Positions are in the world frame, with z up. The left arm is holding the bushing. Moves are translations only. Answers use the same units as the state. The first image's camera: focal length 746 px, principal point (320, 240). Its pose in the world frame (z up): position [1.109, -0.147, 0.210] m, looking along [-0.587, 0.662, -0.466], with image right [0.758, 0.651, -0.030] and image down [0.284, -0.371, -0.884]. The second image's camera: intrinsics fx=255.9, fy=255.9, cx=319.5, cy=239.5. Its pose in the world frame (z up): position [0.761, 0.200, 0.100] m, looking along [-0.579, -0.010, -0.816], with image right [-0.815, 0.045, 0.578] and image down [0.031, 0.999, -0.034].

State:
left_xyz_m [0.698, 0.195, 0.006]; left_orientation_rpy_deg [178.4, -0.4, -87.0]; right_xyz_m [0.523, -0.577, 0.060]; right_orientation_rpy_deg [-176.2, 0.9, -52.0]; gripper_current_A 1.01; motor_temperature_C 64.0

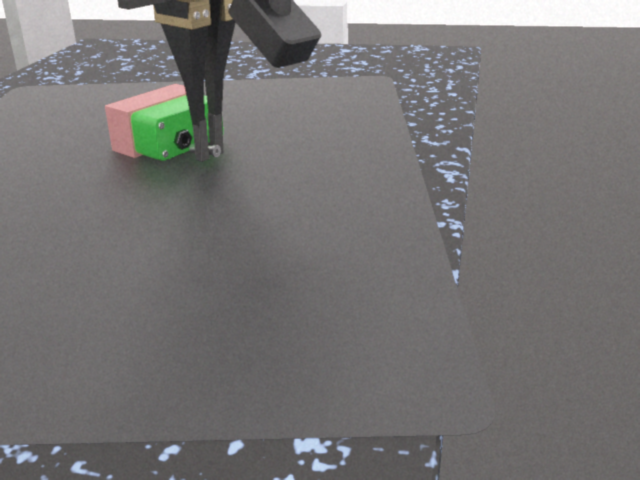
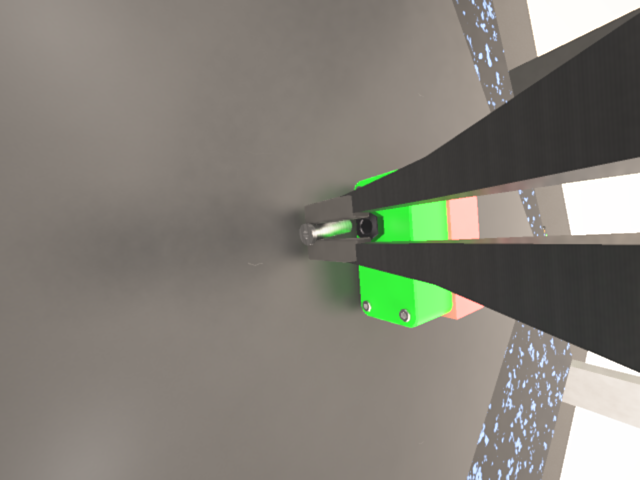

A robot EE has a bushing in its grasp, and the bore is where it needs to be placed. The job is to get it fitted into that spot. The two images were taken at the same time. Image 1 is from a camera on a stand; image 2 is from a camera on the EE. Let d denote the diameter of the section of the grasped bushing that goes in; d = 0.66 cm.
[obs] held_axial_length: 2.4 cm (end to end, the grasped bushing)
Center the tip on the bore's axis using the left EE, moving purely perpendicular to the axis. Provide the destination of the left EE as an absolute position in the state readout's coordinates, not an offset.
[0.698, 0.196, 0.011]
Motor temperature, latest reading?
64.0 C
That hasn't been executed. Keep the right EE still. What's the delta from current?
[0.000, 0.000, 0.000]
